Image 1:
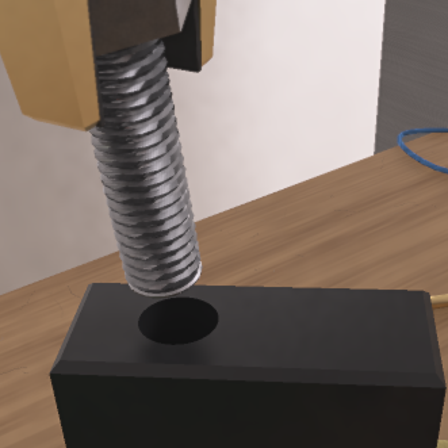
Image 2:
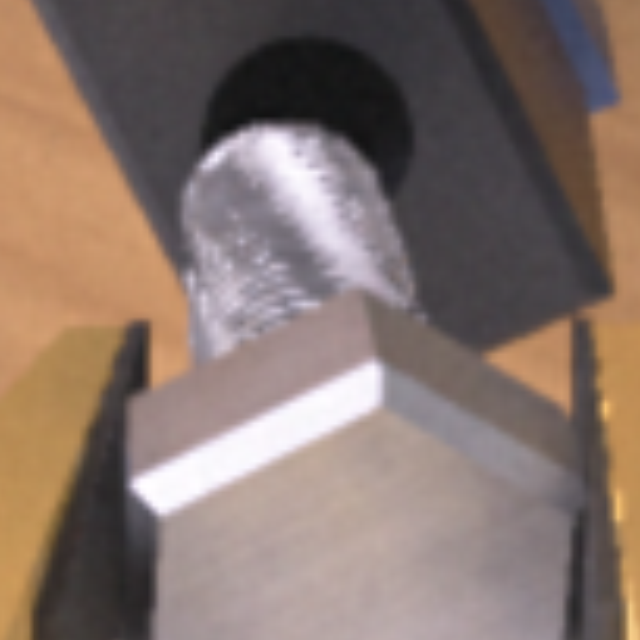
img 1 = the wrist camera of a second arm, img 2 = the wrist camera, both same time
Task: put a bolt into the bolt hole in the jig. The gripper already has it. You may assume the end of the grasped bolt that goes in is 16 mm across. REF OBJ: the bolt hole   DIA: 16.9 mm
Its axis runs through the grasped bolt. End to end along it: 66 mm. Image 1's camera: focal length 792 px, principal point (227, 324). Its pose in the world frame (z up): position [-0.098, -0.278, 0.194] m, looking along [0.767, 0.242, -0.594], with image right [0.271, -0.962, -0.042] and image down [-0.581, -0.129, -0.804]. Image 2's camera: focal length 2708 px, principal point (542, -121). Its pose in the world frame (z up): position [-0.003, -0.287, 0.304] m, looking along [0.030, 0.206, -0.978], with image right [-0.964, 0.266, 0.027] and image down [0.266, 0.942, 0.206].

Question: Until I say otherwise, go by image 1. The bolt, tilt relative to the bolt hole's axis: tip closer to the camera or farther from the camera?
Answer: Farther

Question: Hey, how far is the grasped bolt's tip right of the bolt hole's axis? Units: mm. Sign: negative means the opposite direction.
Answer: -1.9

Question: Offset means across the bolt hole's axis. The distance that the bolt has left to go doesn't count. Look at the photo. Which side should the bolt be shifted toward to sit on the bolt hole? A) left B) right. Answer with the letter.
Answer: B

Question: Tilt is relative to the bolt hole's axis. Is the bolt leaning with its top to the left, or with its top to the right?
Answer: Top to the left

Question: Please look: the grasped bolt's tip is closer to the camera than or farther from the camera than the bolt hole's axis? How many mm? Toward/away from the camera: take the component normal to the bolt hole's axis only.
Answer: 3.2 mm farther
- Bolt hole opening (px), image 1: (178, 319)
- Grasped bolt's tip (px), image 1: (164, 275)
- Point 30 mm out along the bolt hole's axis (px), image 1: (165, 190)
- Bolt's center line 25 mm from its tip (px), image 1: (142, 169)
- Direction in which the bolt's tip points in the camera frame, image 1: [0.11, 0.73, 0.67]
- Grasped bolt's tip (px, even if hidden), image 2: (284, 218)
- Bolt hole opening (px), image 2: (308, 138)
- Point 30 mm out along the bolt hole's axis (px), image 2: (282, 269)
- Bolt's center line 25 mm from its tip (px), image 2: (307, 339)
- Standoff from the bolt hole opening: 9.3 mm
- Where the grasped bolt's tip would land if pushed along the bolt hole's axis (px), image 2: (291, 179)
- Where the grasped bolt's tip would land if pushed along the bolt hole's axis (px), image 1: (168, 312)
